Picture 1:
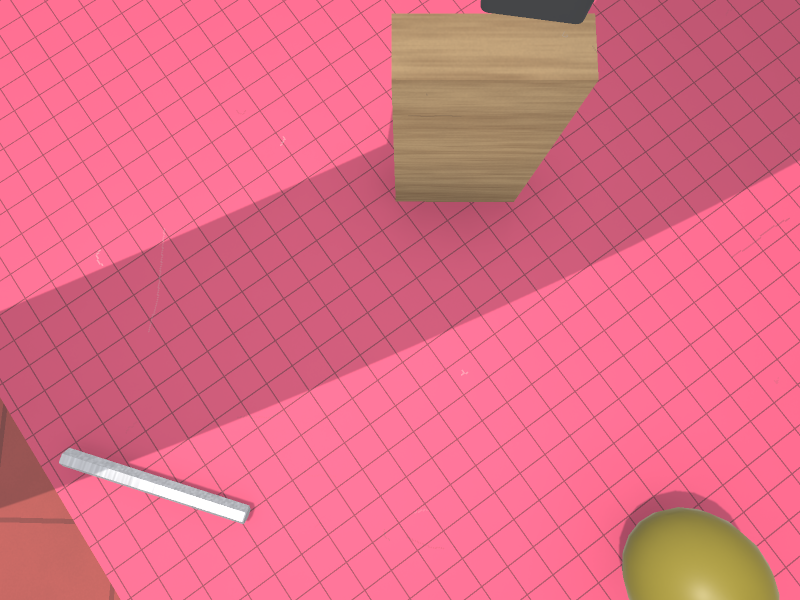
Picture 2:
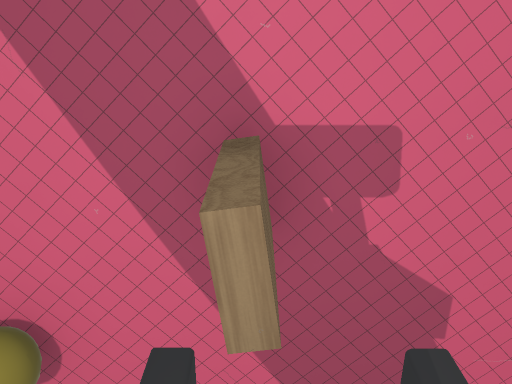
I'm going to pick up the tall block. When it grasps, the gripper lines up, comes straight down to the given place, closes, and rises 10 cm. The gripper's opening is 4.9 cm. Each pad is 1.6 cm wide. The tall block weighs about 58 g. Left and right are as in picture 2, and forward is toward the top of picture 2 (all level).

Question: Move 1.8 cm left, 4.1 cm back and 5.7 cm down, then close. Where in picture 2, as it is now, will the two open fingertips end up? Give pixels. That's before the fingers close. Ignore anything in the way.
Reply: [177, 348] and [298, 349]

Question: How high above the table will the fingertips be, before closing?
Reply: 7.6 cm

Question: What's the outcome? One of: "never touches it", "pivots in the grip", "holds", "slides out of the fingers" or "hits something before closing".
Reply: never touches it

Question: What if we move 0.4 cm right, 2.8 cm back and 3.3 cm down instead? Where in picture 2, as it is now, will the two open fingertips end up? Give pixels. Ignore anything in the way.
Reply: [226, 367] and [371, 368]

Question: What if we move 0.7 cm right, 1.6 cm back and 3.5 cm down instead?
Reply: [235, 333] and [382, 334]
